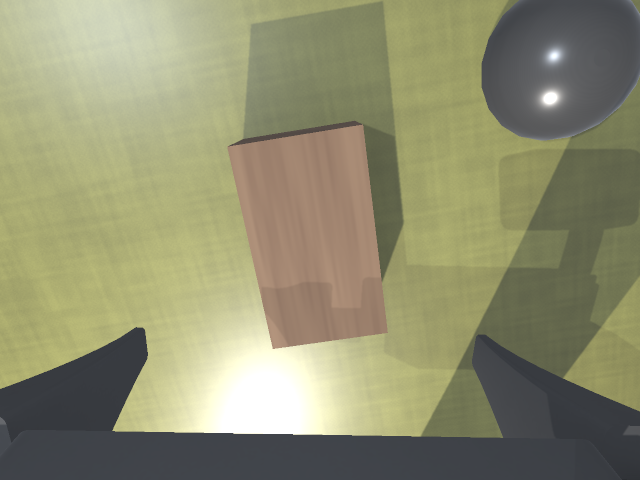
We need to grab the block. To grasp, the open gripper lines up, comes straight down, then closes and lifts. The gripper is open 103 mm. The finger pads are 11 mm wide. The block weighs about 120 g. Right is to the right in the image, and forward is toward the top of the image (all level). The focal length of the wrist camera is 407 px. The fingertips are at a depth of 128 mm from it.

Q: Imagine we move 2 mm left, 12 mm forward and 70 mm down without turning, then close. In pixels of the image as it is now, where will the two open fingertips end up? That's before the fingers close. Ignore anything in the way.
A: (198, 236) and (418, 241)

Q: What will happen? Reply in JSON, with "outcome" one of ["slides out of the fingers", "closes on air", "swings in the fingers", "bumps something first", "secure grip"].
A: {"outcome": "secure grip"}

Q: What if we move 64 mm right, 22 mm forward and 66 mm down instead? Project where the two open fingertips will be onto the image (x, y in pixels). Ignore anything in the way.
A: (340, 218) and (567, 224)

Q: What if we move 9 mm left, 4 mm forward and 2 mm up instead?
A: (112, 335) and (447, 341)
